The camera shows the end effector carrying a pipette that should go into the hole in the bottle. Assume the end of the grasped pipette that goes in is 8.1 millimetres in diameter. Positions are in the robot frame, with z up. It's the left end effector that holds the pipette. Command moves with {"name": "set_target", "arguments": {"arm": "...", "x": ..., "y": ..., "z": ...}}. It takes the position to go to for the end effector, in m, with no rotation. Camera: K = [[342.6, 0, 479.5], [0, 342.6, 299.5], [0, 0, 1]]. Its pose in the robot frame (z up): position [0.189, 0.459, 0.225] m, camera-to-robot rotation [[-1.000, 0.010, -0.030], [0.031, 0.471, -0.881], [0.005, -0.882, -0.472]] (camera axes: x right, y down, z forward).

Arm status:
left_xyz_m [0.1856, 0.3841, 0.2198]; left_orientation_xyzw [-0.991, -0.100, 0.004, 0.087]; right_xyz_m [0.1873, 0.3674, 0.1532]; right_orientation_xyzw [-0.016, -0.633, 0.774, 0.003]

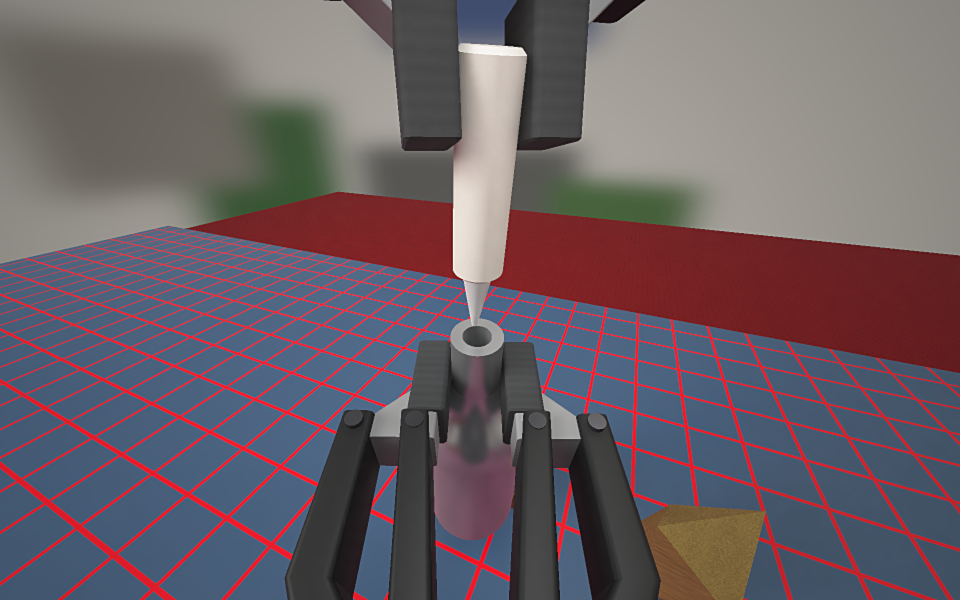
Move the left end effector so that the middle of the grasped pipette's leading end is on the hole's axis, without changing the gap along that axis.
{"name": "set_target", "arguments": {"arm": "left", "x": 0.1848, "y": 0.3874, "z": 0.2192}}
